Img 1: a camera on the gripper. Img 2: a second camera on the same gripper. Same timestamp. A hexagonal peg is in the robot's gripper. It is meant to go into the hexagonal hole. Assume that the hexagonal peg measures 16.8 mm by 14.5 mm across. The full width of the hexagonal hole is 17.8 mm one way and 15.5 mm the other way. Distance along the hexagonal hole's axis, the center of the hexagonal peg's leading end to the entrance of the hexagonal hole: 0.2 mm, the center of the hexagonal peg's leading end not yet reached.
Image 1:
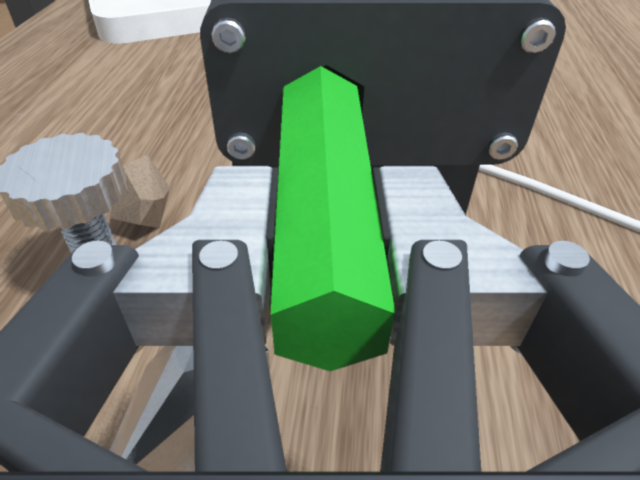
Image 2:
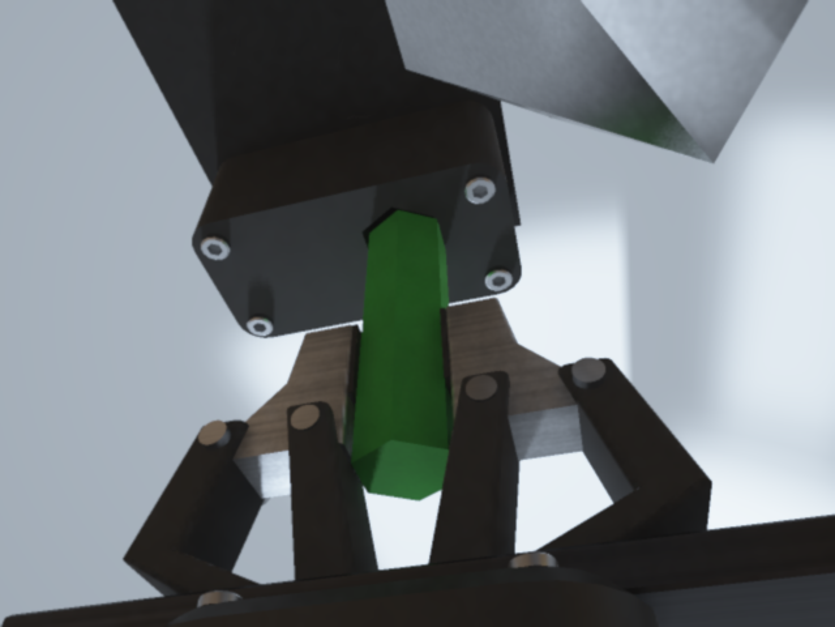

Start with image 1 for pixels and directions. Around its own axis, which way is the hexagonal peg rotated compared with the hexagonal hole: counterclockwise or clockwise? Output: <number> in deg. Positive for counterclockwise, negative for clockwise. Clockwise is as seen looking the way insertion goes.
0.0

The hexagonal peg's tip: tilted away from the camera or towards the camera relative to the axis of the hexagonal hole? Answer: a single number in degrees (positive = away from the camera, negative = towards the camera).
0.0

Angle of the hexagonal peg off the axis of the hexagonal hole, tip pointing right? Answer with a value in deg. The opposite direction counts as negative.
-0.7

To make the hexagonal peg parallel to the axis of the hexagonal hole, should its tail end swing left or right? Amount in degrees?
0.7 degrees left

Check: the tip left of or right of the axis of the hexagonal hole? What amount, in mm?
1.1 mm left

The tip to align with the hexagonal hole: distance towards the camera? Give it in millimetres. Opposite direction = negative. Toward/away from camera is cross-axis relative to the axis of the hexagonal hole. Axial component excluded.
-0.4
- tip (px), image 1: [320, 105]
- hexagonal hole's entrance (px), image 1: [325, 106]
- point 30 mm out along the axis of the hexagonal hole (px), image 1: [329, 199]
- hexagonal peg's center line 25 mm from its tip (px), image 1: [323, 179]
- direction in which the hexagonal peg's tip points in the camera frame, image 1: [-0.01, -0.69, 0.72]
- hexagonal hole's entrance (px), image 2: [402, 241]
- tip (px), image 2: [408, 241]
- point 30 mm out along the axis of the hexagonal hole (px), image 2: [402, 342]
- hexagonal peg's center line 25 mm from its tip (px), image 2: [407, 324]
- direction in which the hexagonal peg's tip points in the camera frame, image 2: [0.01, -0.68, 0.73]
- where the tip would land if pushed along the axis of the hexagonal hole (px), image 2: [408, 241]
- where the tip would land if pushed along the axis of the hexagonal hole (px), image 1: [320, 105]

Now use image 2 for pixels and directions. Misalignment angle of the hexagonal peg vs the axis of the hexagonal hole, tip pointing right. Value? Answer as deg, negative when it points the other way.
+0.7
